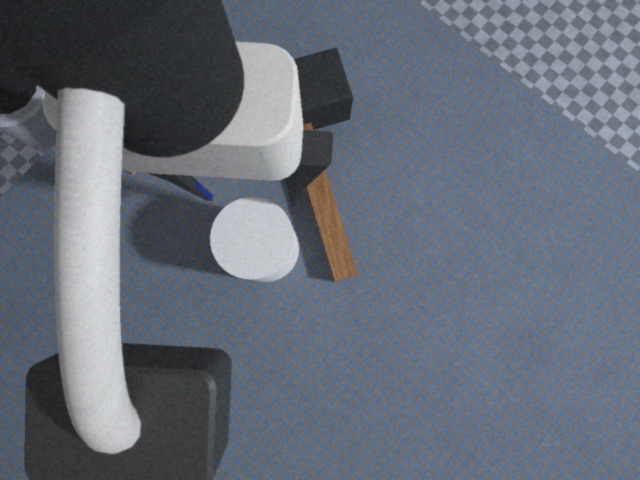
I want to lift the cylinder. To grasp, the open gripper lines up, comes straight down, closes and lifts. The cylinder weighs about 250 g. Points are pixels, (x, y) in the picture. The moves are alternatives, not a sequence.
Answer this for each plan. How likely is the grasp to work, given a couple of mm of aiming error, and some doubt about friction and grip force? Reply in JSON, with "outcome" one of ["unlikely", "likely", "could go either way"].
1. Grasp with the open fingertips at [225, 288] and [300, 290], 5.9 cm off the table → {"outcome": "unlikely"}
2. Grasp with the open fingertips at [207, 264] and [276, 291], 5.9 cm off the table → {"outcome": "unlikely"}
